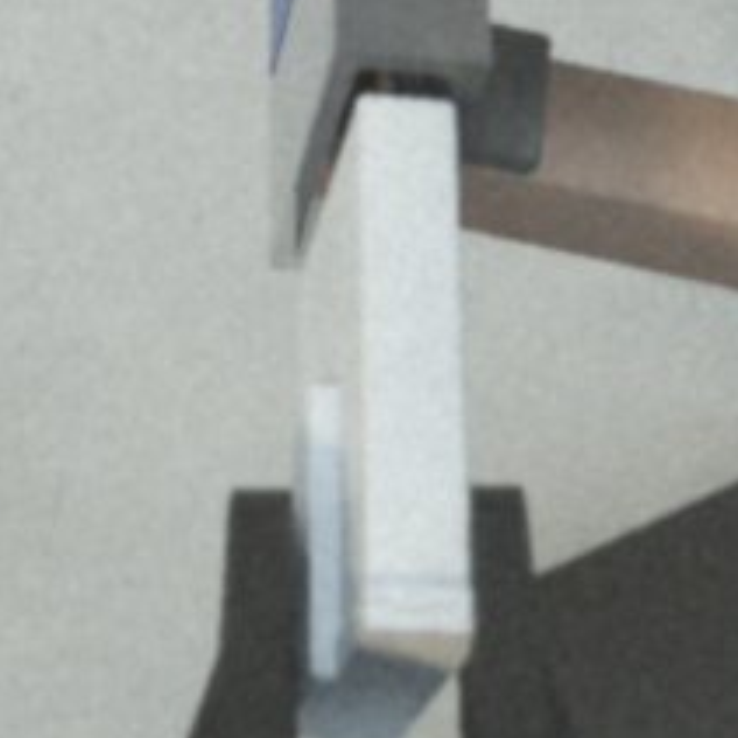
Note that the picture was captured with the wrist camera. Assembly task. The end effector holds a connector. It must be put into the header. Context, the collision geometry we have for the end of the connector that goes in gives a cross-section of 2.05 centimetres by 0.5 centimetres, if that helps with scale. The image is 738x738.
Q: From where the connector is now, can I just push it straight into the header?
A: Yes. It's lined up and straight, so guide it straight in.

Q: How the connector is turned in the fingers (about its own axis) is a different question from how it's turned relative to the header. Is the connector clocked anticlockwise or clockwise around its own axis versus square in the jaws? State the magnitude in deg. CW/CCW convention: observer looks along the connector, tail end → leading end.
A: 10.7° clockwise

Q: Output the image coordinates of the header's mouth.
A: (370, 175)

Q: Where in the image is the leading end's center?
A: (371, 195)

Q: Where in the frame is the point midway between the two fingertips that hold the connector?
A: (376, 533)

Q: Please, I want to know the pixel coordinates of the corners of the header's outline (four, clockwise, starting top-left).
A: (356, 67), (459, 76), (382, 266), (294, 259)

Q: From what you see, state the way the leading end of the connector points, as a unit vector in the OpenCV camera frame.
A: [-0.02, -0.93, 0.38]

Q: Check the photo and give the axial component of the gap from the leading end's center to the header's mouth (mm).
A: 1

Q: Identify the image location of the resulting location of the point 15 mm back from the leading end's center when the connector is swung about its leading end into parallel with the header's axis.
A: (375, 447)

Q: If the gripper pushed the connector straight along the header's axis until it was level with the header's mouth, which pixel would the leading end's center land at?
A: (370, 175)
